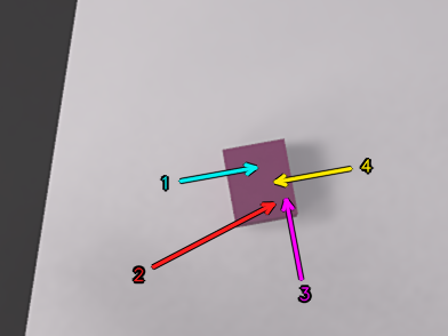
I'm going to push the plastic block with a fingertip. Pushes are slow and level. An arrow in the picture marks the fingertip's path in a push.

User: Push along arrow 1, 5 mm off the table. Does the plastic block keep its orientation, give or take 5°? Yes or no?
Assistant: No
